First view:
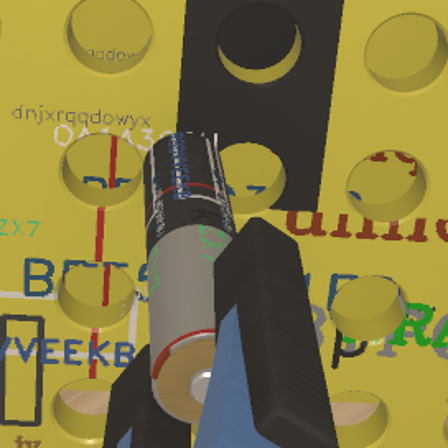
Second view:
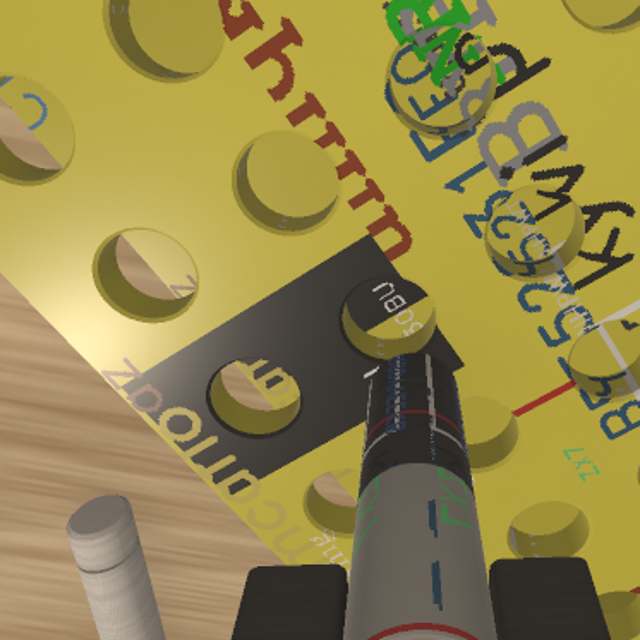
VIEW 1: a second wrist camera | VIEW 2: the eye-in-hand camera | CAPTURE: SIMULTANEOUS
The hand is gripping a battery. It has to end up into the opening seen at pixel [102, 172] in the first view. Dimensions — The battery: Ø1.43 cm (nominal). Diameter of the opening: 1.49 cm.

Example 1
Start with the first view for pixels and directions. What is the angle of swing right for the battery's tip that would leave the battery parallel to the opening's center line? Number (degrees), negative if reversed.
4
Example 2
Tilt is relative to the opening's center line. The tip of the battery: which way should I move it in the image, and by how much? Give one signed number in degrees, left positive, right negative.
-4°
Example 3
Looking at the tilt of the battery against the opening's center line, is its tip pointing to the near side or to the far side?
Near side
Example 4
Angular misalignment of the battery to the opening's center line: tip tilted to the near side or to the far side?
Near side
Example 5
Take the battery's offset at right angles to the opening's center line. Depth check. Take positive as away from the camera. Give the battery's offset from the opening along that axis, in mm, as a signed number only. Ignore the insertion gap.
-4
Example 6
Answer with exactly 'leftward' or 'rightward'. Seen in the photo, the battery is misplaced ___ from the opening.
rightward
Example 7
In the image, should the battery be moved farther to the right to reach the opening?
No
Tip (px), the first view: [182, 166]
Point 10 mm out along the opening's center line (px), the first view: [96, 201]
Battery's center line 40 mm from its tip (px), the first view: [202, 324]
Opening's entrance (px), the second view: [476, 436]
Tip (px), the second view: [413, 391]
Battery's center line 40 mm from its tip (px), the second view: [419, 600]
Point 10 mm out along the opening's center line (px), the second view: [482, 478]
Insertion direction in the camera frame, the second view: [-0.02, -0.35, 0.94]
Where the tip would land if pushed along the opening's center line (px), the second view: [413, 384]
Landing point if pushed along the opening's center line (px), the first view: [182, 160]
